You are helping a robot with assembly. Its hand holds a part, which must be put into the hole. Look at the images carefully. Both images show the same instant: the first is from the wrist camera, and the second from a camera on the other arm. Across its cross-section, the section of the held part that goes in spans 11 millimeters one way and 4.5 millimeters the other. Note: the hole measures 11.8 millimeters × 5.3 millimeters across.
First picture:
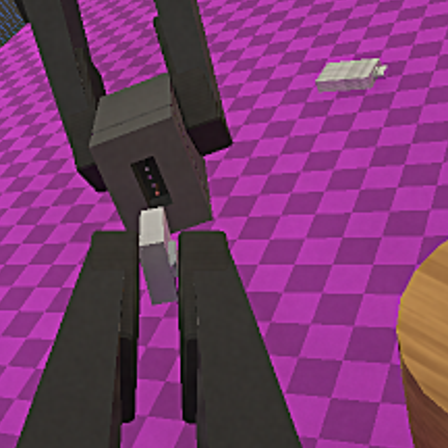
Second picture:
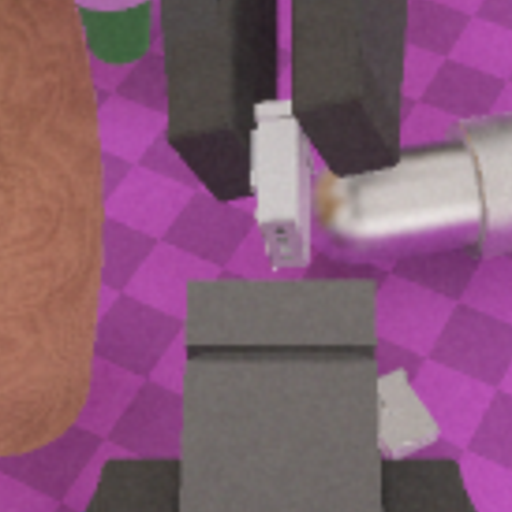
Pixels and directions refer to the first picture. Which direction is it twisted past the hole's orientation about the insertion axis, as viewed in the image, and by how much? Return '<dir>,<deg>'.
clockwise,9

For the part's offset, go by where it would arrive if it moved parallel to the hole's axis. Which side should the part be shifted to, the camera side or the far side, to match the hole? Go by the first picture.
The camera side, 4.4 mm.

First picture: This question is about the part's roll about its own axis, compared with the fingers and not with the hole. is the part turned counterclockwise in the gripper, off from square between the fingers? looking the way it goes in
yes

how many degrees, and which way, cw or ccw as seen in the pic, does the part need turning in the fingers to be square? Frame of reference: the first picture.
13° cw

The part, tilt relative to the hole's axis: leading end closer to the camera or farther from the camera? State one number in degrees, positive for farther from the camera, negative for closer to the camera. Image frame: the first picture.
-1

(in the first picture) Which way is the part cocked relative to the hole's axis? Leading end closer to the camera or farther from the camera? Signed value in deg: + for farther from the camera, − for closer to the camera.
-1
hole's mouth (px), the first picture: (151, 184)
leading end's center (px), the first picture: (158, 232)
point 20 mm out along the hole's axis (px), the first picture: (151, 227)
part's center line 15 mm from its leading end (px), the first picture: (157, 272)
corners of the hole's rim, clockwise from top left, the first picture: (129, 164), (153, 155), (173, 203), (150, 211)
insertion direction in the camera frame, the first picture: [0.04, -0.37, 0.93]
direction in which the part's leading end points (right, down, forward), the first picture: [0.04, -0.40, 0.92]
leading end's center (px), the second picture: (284, 244)
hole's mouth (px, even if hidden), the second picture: (280, 334)
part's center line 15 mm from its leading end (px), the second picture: (285, 136)
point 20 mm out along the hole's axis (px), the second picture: (280, 175)
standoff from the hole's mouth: 13.6 mm
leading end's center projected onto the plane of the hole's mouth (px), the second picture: (284, 352)
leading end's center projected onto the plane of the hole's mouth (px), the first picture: (158, 203)

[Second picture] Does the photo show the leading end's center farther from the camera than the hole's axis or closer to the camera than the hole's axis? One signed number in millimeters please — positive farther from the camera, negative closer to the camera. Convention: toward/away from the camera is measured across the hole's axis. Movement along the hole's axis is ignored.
4.6

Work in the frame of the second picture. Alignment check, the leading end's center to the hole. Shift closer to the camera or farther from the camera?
closer
